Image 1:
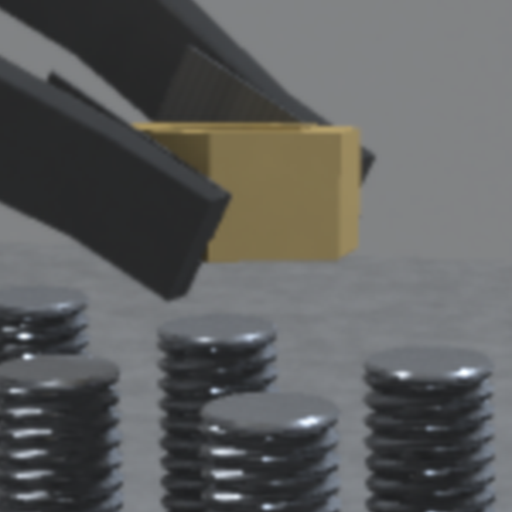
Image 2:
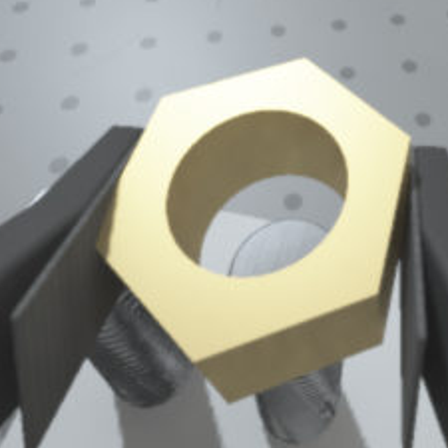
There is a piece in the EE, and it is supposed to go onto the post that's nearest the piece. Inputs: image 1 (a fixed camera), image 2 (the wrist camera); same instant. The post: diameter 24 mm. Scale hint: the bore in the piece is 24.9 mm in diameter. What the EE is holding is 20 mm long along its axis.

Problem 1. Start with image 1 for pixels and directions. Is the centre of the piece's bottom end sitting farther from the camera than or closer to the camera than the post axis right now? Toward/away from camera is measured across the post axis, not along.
Farther
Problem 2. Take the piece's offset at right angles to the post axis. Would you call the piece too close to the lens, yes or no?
No
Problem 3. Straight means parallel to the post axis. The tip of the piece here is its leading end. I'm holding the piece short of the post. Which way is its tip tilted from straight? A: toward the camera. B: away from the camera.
A
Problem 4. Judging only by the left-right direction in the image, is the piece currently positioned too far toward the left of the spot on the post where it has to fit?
Yes
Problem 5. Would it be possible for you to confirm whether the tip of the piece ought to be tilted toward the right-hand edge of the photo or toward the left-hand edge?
It ought to be tilted toward the right-hand edge.
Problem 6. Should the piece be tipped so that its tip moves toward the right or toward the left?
Its tip should move toward the right.
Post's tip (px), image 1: (269, 406)
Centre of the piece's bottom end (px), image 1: (234, 250)
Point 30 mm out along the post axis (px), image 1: (265, 228)
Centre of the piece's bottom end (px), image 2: (279, 246)
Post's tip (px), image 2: (288, 273)
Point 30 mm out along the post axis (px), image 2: (281, 200)
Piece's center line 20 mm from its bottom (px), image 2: (258, 186)
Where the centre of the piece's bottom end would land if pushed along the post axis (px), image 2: (286, 305)
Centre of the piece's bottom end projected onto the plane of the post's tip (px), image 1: (238, 403)
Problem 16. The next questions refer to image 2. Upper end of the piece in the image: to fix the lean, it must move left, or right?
right
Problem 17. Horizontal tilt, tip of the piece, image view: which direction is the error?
Right
